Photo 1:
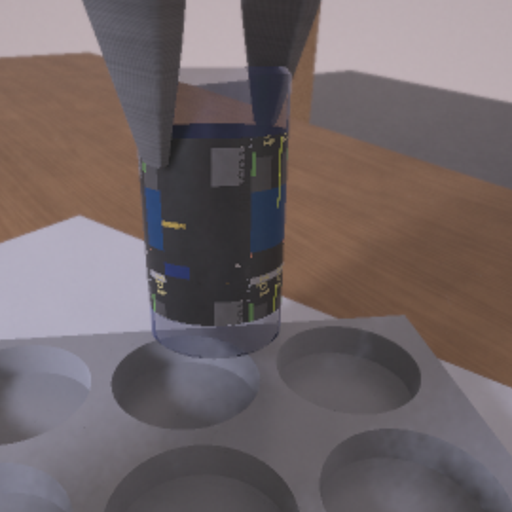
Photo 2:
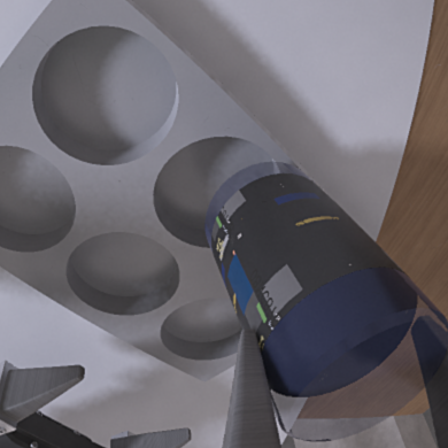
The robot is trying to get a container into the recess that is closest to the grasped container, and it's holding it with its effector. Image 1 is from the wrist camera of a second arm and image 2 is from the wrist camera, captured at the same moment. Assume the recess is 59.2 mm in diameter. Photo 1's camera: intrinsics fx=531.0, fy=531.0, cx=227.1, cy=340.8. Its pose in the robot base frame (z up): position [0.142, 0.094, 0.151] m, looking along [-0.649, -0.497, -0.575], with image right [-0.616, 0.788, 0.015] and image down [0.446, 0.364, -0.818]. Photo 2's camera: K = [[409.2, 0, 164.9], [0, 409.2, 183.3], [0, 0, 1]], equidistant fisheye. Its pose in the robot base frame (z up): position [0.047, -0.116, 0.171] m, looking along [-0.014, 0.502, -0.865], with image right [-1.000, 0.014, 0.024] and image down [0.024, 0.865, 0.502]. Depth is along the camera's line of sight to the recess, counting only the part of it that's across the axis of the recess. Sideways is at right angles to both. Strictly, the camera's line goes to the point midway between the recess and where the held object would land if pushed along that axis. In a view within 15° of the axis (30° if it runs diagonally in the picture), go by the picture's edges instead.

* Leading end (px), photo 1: [216, 330]
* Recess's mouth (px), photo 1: [186, 377]
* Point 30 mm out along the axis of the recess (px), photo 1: [183, 313]
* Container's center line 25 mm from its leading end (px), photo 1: [215, 271]
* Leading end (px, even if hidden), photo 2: [262, 216]
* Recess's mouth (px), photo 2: [218, 196]
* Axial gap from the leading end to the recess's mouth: 14.3 mm
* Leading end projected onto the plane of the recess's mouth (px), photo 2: [255, 198]
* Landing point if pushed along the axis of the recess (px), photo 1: [215, 358]

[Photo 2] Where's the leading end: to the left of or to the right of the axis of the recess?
Right

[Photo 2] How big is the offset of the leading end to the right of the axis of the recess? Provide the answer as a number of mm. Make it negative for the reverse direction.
15.6

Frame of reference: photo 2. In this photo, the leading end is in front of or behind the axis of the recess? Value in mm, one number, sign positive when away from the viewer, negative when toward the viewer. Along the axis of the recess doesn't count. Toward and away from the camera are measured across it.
7.1

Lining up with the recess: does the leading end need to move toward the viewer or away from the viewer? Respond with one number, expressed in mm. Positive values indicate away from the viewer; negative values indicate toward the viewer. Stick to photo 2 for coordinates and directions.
-7.1

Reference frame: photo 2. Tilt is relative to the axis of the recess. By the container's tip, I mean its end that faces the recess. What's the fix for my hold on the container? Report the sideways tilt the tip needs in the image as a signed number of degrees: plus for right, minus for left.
7°

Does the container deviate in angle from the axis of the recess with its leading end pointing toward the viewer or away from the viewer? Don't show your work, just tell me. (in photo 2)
Away

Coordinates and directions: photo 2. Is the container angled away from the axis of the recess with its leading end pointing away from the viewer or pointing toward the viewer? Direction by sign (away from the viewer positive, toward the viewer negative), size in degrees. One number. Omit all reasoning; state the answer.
4

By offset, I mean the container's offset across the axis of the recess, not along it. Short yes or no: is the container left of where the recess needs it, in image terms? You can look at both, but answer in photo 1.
No

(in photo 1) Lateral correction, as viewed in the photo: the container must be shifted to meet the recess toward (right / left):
Left

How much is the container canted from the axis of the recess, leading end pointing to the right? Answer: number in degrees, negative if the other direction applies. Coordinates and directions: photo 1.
1
